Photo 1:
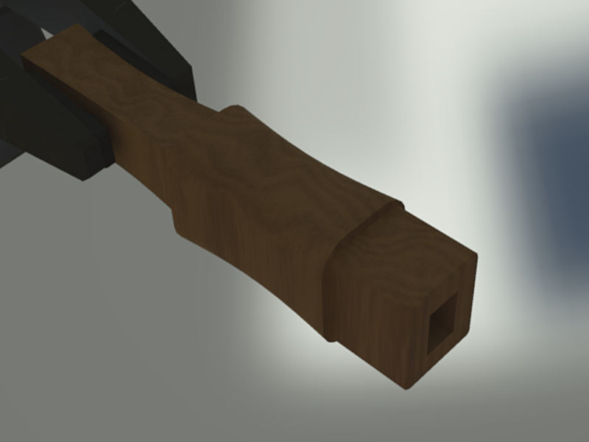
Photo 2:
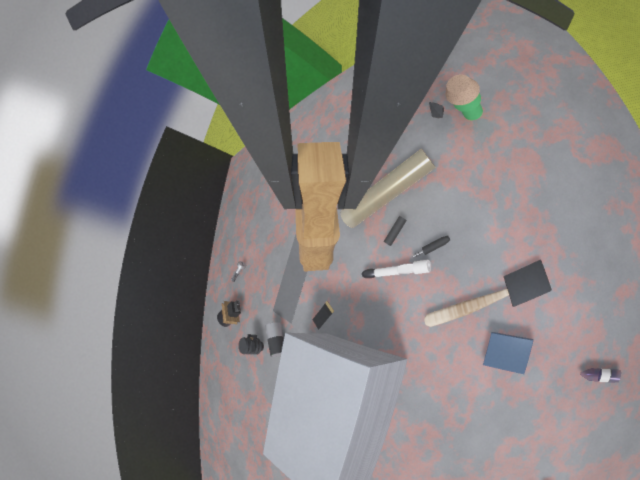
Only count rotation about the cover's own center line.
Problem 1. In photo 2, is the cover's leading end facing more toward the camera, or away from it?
away

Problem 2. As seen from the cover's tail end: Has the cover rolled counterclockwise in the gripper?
yes
